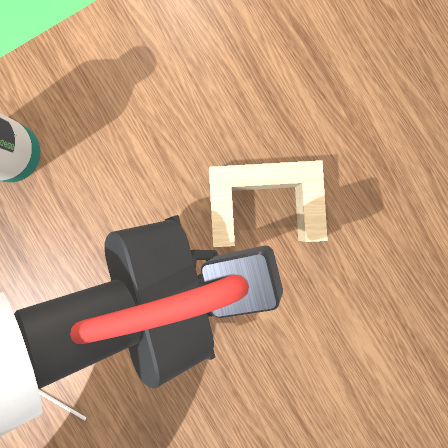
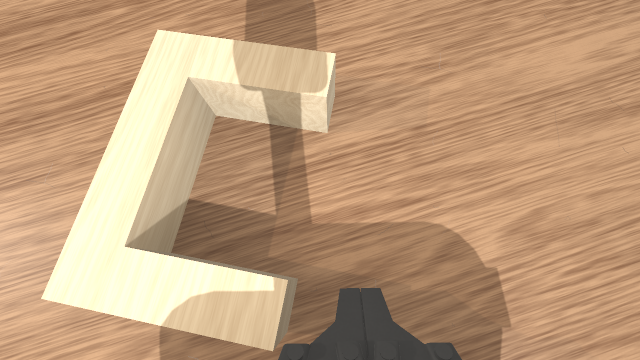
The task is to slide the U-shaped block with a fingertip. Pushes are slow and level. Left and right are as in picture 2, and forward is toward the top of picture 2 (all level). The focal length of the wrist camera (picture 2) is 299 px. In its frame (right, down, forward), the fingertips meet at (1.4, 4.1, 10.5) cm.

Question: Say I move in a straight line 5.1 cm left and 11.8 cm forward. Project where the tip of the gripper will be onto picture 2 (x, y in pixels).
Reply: (241, 30)

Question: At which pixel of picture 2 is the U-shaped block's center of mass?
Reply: (200, 171)

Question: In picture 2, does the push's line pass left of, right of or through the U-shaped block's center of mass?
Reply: Right of it

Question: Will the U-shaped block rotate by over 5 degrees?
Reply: Yes.

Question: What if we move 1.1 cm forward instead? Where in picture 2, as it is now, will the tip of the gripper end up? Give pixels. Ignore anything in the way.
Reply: (358, 266)

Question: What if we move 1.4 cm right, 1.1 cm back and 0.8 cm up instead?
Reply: (408, 338)
